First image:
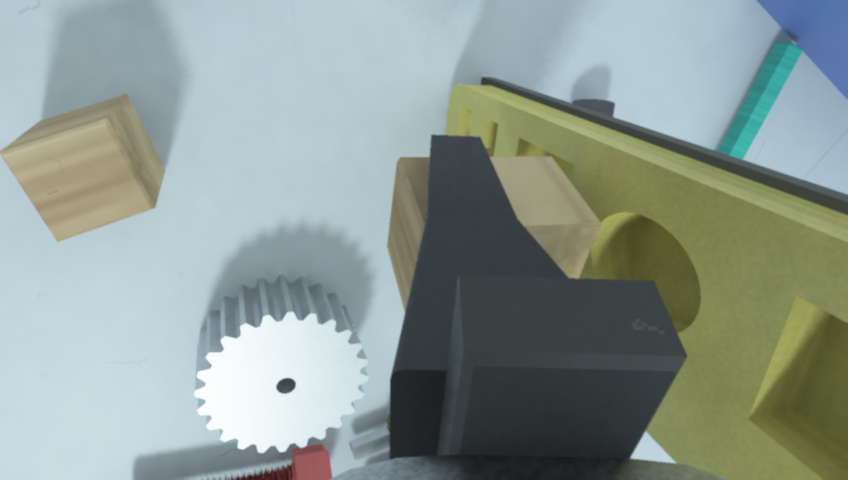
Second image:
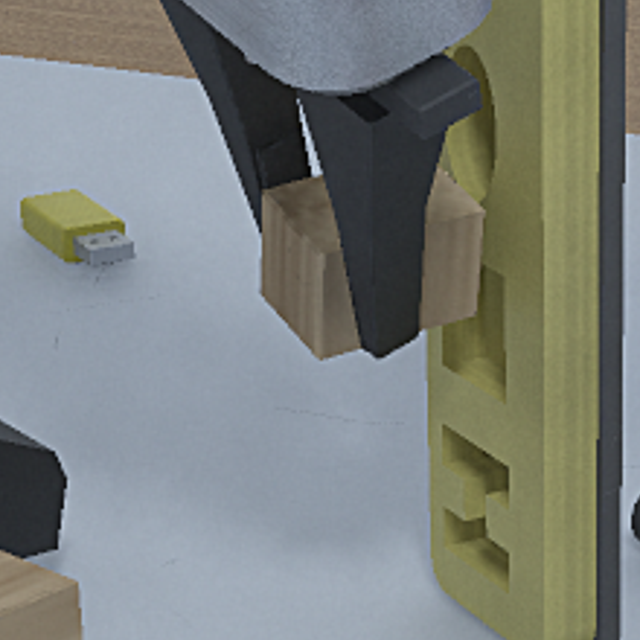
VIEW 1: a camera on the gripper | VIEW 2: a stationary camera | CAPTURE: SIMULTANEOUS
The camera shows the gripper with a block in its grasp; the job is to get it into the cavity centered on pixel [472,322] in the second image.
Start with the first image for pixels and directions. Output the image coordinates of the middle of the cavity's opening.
(535, 201)

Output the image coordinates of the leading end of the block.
(561, 232)

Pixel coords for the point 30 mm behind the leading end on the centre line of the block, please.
(411, 239)

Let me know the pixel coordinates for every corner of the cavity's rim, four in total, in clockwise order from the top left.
(518, 137), (574, 164), (553, 271), (504, 229)

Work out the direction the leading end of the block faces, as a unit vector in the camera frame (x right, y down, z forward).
[0.97, -0.04, 0.26]

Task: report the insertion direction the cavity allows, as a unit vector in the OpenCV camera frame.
[0.94, -0.04, 0.33]

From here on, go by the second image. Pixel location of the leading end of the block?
(451, 230)

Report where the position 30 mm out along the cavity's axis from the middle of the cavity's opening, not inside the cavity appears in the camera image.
(319, 352)

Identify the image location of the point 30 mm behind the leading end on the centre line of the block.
(298, 273)

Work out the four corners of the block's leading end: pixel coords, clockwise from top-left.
(426, 152), (485, 210), (477, 308), (420, 249)

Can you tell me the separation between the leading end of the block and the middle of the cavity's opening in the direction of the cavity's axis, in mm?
4.0 mm

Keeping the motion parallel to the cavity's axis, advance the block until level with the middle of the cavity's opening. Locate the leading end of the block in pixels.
(472, 227)

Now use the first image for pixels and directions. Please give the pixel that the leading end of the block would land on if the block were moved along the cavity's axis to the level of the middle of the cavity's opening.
(578, 232)

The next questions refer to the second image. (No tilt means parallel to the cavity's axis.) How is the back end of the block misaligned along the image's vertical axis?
Tilted down

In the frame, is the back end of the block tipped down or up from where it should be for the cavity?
down

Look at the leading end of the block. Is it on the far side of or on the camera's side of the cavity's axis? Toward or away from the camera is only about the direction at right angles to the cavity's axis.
camera's side

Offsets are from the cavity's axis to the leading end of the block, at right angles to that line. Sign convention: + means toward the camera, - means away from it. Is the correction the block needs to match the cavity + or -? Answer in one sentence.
The correction is -.

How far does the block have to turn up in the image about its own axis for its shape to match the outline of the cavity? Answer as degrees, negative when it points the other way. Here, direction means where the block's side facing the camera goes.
16

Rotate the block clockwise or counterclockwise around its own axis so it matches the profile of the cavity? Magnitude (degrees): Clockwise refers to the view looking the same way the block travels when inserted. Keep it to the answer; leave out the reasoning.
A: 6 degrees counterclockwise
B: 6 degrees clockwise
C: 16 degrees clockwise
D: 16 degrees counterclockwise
D

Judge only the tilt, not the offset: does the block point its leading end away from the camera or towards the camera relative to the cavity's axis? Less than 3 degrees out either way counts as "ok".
ok

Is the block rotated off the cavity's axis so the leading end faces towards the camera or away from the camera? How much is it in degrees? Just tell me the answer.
0 degrees

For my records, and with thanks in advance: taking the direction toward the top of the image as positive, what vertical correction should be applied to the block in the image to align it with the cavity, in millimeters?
-16.2 mm

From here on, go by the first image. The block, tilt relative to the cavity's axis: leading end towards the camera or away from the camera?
towards

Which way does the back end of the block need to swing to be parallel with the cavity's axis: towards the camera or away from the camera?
towards

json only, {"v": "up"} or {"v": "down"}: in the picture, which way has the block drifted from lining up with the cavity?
{"v": "down"}

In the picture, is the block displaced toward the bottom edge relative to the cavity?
Yes
